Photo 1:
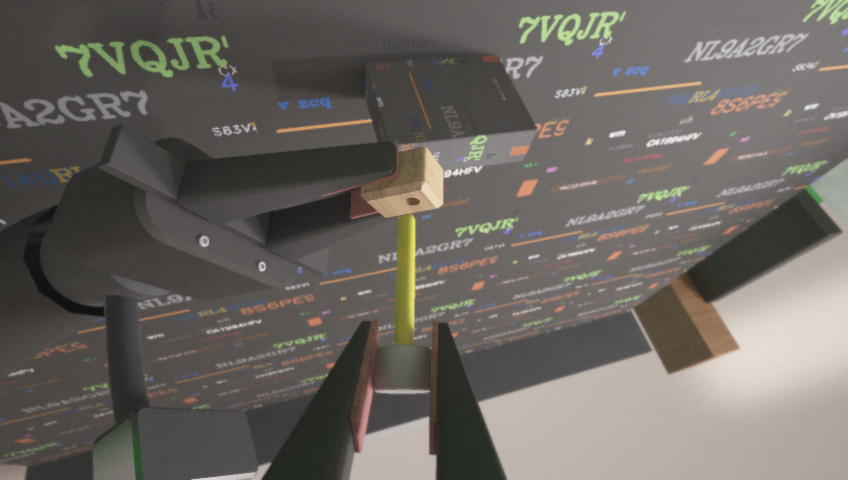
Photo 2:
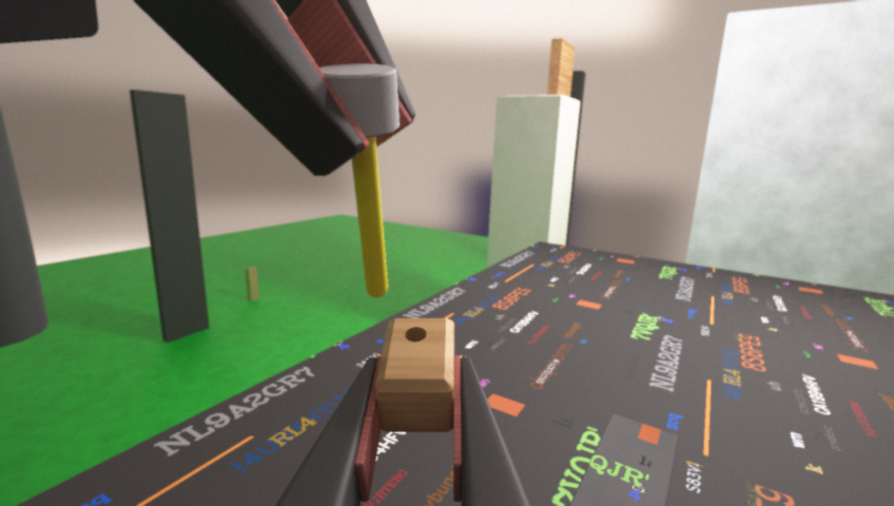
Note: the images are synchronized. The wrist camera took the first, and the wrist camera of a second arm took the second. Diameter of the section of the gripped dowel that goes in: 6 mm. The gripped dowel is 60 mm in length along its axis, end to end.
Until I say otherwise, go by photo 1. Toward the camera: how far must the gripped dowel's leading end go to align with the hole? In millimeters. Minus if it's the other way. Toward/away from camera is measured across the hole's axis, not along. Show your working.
Photo 1: tip at (406, 214), hole at (412, 201)
Photo 2: tip at (377, 295), hole at (415, 334)
Let g be the gap along the axis, d the offset away from photo 1's camera, and s the offset to the right in photo 1
s ≈ -1.8 mm
In photo 1 it looks 4.7 mm out along the axis: 0.88 g + 0.48 d = 4.7
In photo 2 it looks -10.0 mm across the axis (right is positive): 0.83 d + 0.56 s = -10.0
Solving: g = 11.3 mm, d = -10.8 mm
So: -10.8

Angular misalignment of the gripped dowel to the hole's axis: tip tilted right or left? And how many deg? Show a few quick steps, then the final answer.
Tip at (406, 214)
50 mm back along its center line: (403, 358)
If it were straight, that would be at (399, 358)
The difference has a component of 4.0 px right
At about 3.24 px/mm, that's 4.0 / 3.24 = 1.2 mm
Its tail end leans asin(1.2 / 50) = 1° that way, so its tip points left
So: 1 degree left
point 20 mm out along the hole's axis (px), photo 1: (410, 248)
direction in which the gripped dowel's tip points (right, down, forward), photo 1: [-0.01, -0.91, 0.41]
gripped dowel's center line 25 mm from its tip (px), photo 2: (369, 215)
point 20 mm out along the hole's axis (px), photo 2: (412, 277)
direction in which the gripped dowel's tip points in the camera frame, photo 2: [-0.01, 0.87, 0.50]
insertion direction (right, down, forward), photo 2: [0.00, 0.85, 0.52]
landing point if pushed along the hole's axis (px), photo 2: (381, 326)
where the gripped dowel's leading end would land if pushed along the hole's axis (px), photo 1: (408, 187)

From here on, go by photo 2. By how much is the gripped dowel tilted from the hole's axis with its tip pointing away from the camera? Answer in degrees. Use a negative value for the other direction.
-1
